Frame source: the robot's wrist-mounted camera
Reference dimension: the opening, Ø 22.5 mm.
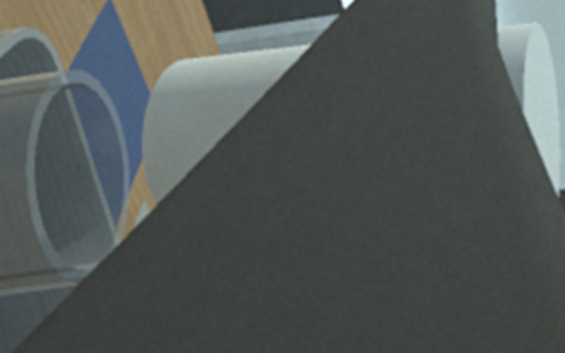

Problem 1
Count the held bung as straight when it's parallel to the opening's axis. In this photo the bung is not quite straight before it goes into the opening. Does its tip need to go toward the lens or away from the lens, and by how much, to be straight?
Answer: Toward the lens, 10°
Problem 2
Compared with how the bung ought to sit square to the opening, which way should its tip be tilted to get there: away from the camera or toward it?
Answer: Toward it
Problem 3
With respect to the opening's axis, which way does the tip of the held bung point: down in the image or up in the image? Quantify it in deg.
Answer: up, 6 deg
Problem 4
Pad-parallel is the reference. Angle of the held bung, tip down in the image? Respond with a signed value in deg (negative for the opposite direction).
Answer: -1
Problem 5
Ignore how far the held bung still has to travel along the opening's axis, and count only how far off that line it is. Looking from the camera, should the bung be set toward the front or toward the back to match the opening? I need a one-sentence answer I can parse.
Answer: It should be set toward the front.
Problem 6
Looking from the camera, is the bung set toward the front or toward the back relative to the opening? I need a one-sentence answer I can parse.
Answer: It is set toward the back.
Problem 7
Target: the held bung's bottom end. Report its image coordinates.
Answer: (187, 137)
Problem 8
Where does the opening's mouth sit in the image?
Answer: (83, 173)
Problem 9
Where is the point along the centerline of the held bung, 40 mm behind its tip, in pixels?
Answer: (498, 126)
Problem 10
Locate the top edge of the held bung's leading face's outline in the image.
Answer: (186, 59)
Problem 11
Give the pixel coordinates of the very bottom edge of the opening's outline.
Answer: (90, 268)
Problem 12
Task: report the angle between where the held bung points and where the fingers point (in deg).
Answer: 79 deg
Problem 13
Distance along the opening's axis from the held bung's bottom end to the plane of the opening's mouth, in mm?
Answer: 12.4 mm
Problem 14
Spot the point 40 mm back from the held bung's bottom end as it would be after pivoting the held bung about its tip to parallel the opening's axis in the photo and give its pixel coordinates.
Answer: (502, 91)
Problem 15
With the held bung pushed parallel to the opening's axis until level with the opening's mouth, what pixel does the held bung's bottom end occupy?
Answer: (91, 151)
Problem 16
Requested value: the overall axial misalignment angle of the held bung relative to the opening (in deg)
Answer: 12 deg
